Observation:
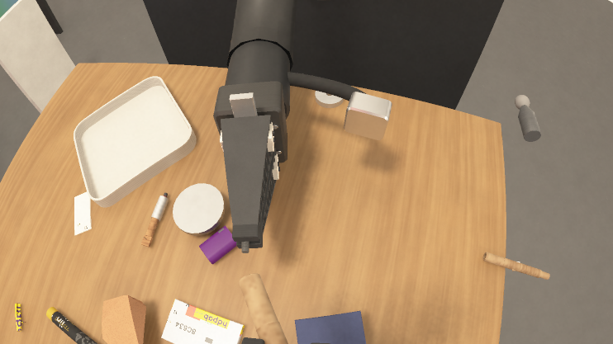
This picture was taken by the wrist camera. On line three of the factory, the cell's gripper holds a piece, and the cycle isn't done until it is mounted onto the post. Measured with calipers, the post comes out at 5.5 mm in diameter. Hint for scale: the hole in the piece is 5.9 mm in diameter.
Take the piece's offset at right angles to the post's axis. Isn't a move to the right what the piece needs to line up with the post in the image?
No
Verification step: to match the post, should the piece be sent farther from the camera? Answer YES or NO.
YES
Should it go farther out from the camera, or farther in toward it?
Farther out from the camera, 88.3 mm.
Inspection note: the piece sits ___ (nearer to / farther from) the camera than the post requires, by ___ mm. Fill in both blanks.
Nearer to, 88.3 mm
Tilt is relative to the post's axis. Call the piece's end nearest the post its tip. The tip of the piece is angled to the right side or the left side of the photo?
It is angled to the left side.
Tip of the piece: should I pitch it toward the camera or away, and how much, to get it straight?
Toward, 6°
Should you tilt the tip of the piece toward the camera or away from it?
toward
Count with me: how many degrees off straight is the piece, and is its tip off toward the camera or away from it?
6 degrees, away from the camera.
